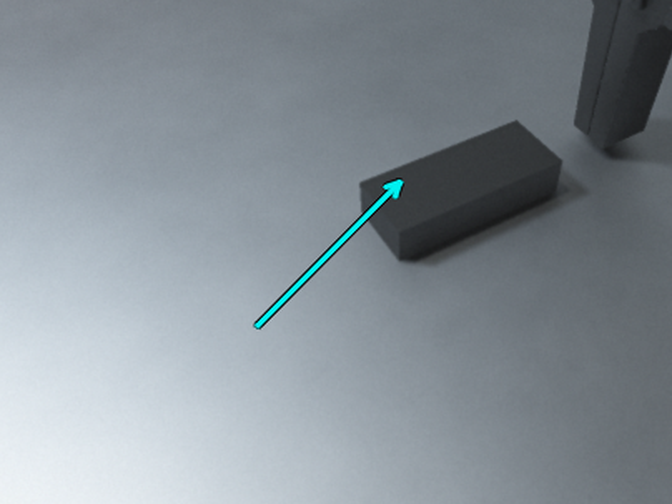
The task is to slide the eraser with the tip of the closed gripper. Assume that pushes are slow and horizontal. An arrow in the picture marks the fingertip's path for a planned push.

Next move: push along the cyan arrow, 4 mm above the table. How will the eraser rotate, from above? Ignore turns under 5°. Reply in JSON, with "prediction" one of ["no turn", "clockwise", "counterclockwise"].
{"prediction": "clockwise"}
